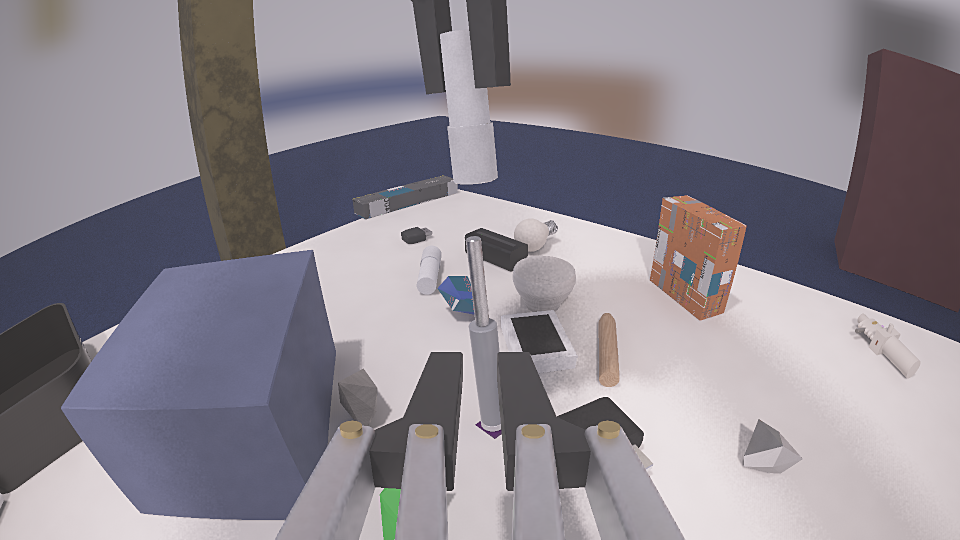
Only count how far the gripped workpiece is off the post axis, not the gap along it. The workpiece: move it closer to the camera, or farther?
Farther
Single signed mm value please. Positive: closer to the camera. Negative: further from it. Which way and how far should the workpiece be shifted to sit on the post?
-4.8
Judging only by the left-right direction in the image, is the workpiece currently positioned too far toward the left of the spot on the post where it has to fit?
No
